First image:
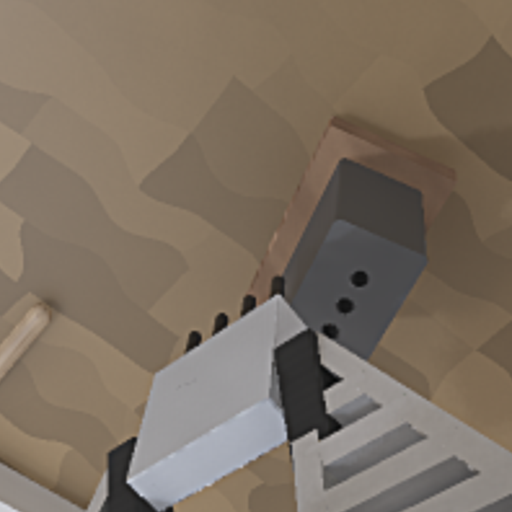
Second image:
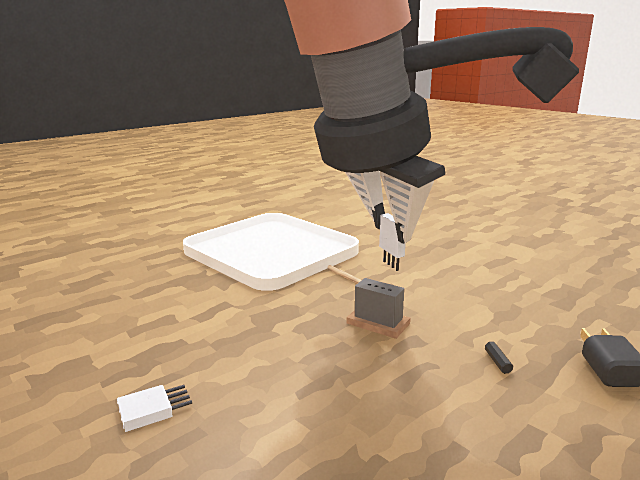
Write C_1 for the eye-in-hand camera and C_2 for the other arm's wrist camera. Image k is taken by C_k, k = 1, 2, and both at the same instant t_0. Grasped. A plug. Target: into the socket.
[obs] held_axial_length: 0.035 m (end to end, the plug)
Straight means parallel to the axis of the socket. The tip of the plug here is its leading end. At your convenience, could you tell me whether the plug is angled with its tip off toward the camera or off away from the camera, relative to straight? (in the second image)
Away
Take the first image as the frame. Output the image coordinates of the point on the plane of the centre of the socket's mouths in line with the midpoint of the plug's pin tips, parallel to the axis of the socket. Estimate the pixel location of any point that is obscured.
[243, 278]
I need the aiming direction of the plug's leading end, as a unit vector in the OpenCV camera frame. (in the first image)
[0.11, -0.60, 0.79]
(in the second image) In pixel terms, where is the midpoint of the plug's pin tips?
[390, 266]
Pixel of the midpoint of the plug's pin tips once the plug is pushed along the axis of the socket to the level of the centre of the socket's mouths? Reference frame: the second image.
[390, 278]
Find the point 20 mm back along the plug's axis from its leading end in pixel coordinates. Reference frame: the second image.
[392, 239]
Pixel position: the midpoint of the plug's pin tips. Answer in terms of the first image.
[235, 310]
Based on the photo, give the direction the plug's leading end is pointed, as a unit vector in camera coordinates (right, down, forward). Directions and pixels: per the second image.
[-0.01, 0.91, 0.40]
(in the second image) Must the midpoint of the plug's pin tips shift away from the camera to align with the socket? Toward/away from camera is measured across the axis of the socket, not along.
no
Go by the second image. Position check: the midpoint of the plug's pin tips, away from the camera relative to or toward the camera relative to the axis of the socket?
away
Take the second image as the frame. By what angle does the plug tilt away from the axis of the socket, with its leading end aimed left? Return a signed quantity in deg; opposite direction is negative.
1
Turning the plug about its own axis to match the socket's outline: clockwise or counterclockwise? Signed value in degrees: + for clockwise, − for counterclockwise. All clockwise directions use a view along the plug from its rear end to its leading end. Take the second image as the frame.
-29
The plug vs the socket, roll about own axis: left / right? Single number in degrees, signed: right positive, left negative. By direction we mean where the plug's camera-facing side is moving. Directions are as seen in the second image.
-29
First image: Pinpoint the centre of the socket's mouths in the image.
[337, 320]
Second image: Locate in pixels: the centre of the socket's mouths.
[379, 287]
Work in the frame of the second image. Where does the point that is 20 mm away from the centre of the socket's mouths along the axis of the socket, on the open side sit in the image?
[380, 259]
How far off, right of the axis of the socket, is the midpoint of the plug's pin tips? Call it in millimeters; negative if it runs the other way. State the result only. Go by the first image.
-15
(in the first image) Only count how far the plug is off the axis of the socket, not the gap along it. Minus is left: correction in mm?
15 mm
